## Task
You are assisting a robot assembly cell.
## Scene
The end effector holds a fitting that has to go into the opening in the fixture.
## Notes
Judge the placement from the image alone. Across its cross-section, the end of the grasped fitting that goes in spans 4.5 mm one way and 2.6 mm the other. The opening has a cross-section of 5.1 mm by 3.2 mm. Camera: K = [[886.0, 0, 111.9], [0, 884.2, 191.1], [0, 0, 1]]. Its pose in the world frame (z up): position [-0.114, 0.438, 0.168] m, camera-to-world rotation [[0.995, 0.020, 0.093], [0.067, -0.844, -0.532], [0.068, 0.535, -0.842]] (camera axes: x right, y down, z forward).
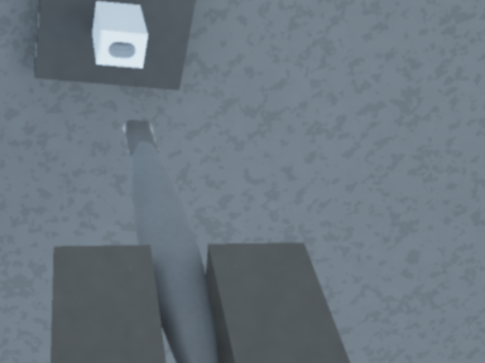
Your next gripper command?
It's lined up and straight, so guide it straight in.

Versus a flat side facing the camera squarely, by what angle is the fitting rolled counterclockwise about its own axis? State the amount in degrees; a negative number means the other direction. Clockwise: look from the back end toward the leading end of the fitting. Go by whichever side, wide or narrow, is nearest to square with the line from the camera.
-21.9

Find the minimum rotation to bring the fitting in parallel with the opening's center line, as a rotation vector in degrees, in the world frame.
[0, -2, 0]

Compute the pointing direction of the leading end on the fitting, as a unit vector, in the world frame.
[-0.03, 0.00, -1.00]

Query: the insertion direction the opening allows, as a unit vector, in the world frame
[0.00, 0.00, -1.00]

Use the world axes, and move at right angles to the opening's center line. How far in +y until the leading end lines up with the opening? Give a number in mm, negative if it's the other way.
0.0
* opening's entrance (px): (122, 50)
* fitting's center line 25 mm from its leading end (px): (161, 218)
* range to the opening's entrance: 16.4 cm
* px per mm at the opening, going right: 5.5
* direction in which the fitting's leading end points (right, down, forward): [-0.10, -0.54, 0.84]
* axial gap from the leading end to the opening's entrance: 29.6 mm
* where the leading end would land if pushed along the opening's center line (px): (122, 50)
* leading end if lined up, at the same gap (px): (136, 127)
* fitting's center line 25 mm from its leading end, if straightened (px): (155, 217)
